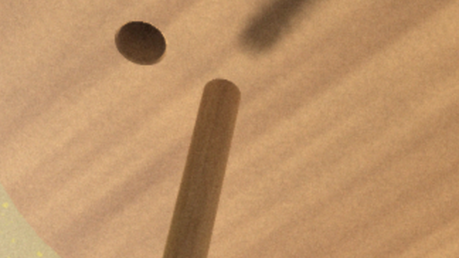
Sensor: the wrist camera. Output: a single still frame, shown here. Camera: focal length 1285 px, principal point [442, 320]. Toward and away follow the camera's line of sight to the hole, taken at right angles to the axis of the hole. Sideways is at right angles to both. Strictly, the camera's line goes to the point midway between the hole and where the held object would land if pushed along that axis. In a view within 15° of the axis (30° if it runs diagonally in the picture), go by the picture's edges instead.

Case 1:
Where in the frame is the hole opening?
[141, 43]

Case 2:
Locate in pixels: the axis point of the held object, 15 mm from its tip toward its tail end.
[201, 185]

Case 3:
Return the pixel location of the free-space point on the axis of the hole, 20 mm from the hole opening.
[102, 159]

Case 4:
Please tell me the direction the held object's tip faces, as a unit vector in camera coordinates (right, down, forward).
[0.03, -0.74, 0.68]

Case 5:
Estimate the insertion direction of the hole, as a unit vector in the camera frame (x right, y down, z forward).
[0.03, -0.72, 0.69]

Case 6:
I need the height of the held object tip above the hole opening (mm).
3

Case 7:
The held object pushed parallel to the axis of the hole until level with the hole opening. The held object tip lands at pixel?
[226, 76]

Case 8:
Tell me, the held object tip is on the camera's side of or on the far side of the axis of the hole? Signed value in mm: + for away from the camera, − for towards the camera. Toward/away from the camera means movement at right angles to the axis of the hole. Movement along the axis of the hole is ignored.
1

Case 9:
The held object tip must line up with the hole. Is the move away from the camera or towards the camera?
towards

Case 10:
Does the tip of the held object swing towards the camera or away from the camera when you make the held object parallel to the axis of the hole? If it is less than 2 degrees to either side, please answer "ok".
ok

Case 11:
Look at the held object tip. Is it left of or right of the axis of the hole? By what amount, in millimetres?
10 mm right
